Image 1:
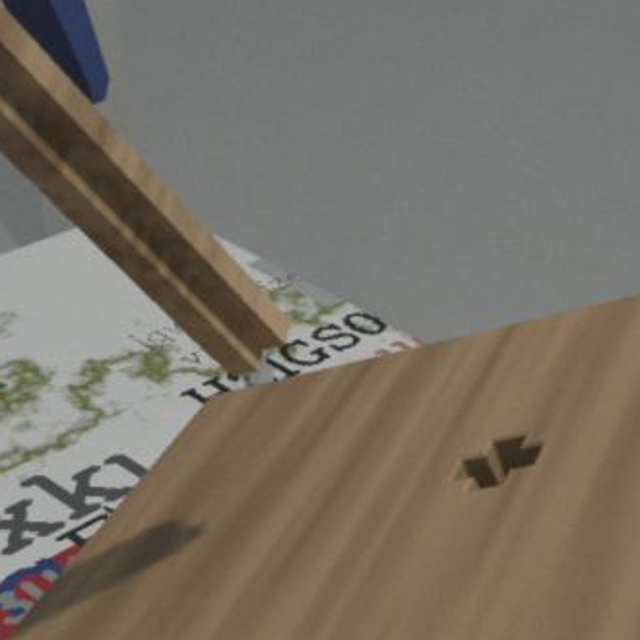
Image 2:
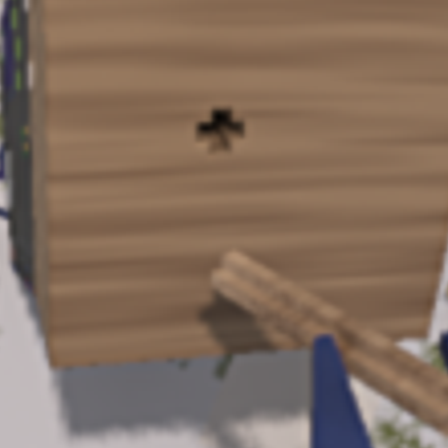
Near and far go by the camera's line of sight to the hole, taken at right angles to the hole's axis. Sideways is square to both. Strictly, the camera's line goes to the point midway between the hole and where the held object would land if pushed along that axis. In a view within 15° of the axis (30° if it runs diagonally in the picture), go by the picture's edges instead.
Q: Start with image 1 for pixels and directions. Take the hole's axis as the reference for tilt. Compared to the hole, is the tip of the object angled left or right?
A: Right.

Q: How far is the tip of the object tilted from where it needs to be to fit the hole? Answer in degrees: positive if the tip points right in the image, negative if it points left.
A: +11°

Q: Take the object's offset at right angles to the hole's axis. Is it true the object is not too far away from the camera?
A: No

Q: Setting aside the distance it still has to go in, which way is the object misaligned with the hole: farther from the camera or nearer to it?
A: Farther

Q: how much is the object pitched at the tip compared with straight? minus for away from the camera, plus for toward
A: -24°

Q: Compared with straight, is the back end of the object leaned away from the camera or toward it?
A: Toward the camera

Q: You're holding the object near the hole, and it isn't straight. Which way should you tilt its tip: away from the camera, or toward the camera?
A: toward

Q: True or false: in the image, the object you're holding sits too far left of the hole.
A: True

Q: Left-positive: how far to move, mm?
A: -18 mm

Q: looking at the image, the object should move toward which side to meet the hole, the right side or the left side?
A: the right side
